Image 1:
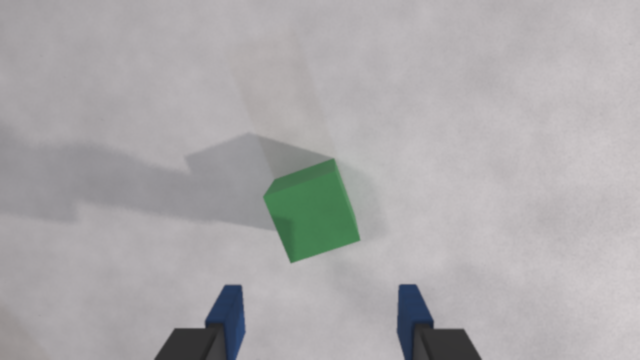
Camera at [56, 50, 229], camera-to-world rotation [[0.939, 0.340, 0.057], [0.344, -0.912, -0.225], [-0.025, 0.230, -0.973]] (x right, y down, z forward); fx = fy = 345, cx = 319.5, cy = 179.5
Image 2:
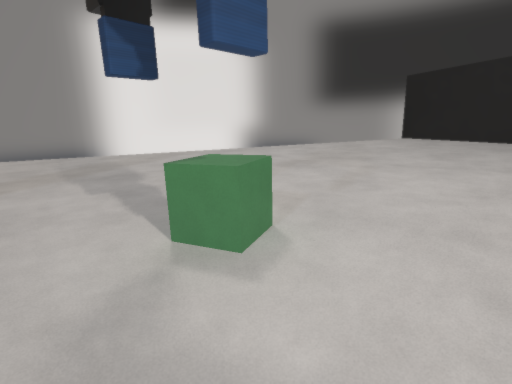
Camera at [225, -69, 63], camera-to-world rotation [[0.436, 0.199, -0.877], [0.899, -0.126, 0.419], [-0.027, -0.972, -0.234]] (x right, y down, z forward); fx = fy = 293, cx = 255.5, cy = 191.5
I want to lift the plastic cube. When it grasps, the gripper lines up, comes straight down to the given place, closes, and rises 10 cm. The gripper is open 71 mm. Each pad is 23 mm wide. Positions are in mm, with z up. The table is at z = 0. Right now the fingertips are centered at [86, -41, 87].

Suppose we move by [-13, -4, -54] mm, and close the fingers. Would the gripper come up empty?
Yes.

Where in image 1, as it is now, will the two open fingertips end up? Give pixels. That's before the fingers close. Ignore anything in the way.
[243, 255] and [358, 255]

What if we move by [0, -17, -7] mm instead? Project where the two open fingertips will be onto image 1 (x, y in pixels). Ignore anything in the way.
[237, 329] and [381, 329]

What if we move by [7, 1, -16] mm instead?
[265, 293] and [404, 293]

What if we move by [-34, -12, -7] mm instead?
[173, 298] and [318, 297]
